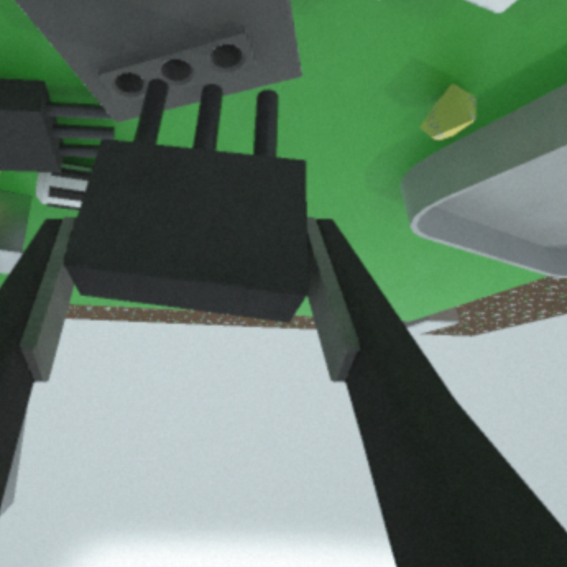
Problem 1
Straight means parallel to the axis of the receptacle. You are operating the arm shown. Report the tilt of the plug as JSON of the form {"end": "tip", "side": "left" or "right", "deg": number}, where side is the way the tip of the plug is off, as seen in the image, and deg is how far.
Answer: {"end": "tip", "side": "right", "deg": 8}

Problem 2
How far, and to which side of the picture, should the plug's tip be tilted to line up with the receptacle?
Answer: 8° to the left

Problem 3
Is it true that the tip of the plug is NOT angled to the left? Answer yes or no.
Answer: yes

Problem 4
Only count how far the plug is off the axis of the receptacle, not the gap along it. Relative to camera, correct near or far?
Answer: Far

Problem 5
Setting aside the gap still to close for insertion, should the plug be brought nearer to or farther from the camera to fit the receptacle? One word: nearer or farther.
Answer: farther

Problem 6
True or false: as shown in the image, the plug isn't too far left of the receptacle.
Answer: True

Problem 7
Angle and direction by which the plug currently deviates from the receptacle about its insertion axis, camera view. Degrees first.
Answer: 20° clockwise

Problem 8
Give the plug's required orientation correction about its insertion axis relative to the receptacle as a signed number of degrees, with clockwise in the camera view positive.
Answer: -20°

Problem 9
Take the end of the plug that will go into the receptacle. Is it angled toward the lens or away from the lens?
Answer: Away from the lens
